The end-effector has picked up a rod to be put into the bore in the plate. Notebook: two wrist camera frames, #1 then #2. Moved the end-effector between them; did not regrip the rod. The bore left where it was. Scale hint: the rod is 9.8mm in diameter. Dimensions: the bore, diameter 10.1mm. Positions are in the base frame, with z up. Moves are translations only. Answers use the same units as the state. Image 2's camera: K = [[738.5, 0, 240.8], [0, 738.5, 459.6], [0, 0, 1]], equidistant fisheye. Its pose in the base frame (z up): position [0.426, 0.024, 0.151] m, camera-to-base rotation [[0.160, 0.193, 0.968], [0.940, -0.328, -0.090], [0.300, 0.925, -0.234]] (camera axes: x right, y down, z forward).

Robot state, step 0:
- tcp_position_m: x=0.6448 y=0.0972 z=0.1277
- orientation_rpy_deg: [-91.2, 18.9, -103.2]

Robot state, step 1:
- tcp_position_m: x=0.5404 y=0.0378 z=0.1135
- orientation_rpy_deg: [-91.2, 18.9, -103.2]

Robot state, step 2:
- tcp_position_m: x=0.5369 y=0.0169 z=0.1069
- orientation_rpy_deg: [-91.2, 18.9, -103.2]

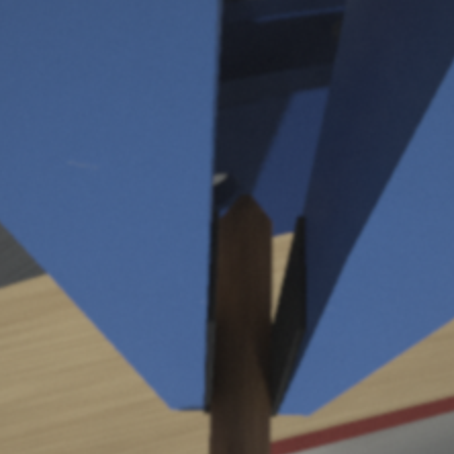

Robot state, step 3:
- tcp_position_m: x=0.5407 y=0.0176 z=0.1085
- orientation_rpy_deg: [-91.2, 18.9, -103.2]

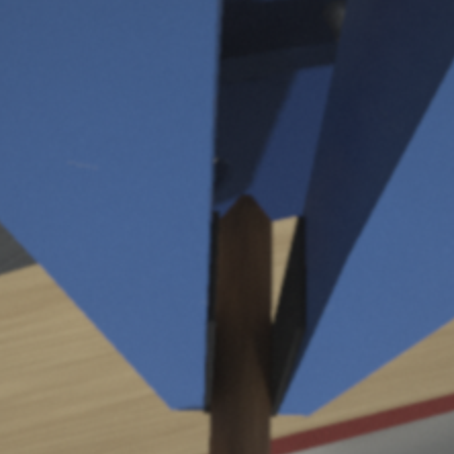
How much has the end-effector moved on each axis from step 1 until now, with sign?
x=0.0003 y=-0.0202 z=-0.0050
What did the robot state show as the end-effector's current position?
x=0.5407 y=0.0176 z=0.1085
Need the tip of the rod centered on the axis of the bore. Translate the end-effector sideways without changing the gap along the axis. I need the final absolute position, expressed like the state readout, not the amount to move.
x=0.5366 y=0.0115 z=0.1085
